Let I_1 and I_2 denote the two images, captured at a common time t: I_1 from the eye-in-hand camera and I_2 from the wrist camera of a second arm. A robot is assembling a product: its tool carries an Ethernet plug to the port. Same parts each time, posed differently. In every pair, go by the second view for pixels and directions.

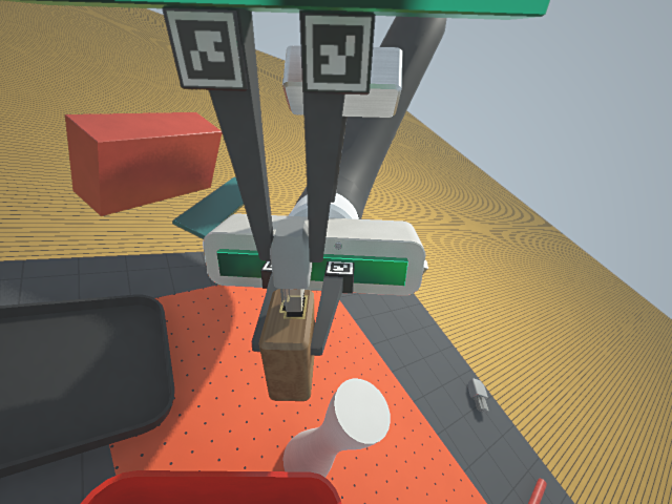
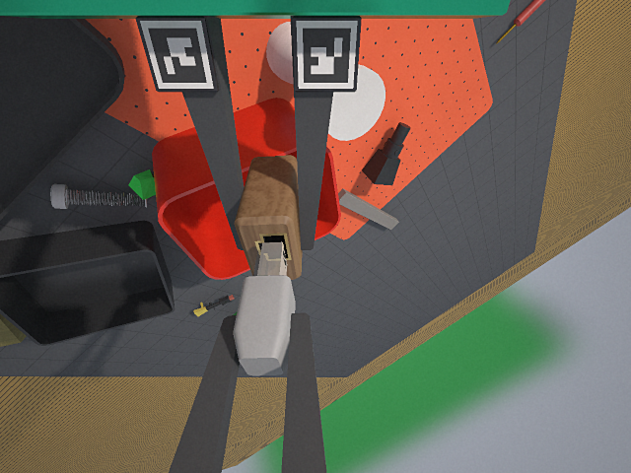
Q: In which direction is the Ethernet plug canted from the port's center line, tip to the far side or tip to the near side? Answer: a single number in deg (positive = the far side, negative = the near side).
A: 0
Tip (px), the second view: x=275, y=253
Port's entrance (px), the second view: x=276, y=247
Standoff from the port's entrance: 2.7 mm

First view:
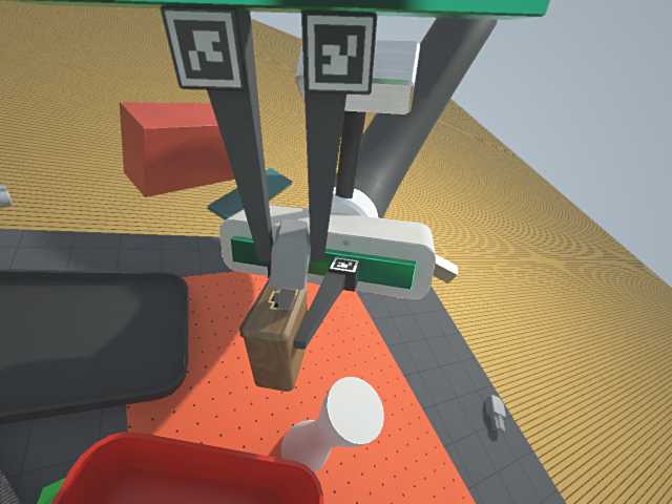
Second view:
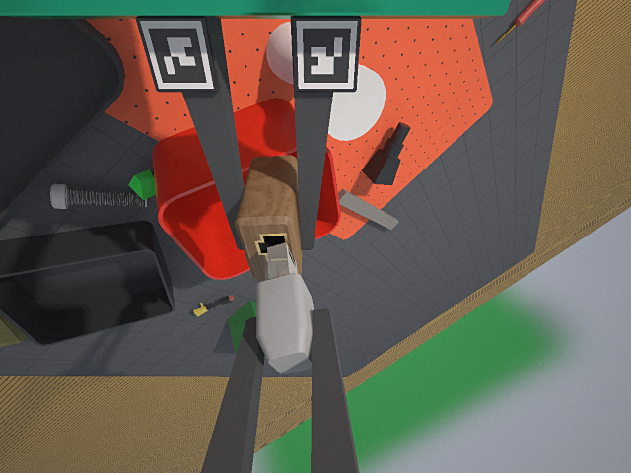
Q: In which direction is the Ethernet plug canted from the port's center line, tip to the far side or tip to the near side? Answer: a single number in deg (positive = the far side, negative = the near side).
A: 2
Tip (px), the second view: x=282, y=255
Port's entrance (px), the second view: x=276, y=247
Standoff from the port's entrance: 1.7 mm

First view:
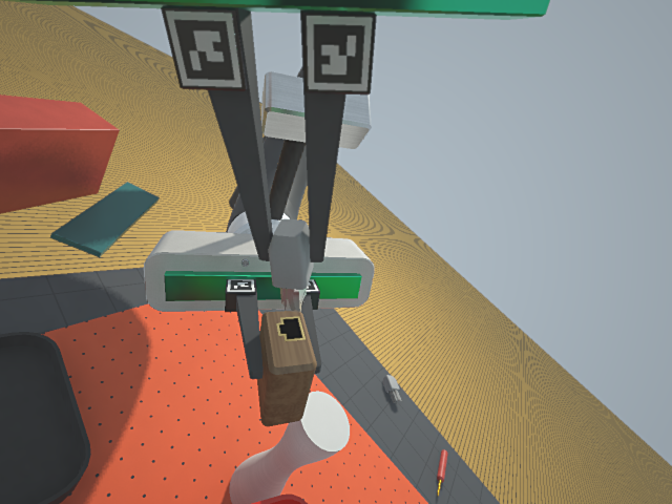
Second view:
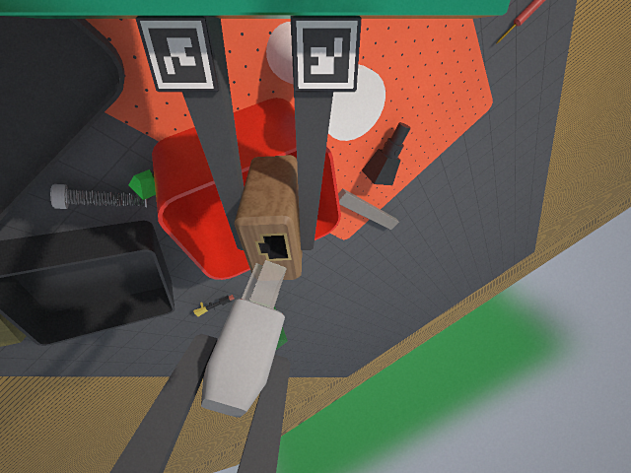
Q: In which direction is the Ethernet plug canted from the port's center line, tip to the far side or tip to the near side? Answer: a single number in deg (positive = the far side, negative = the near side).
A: -3
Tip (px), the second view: x=271, y=273
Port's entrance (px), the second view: x=276, y=247
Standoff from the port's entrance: 13.0 mm

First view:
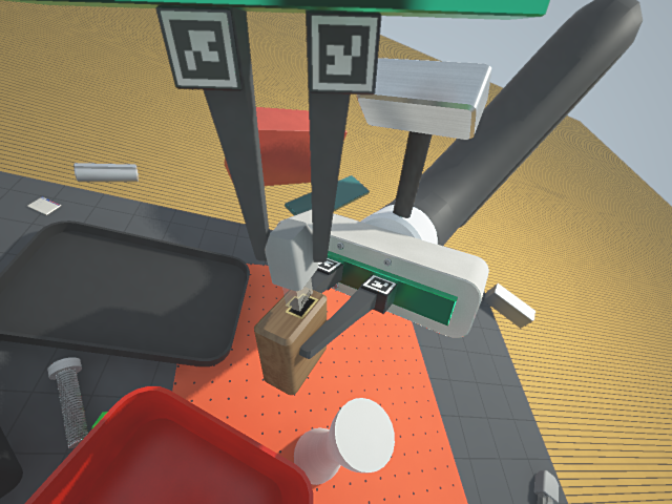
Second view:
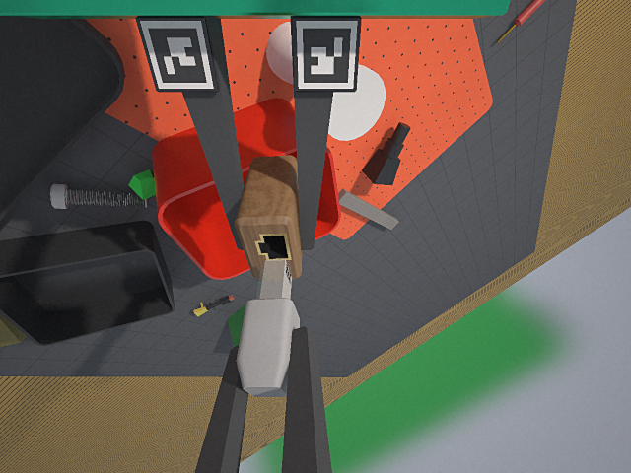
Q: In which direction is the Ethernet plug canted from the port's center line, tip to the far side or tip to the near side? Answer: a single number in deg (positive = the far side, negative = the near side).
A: -5
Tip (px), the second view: x=279, y=268
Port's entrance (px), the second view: x=276, y=247
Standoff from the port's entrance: 6.9 mm
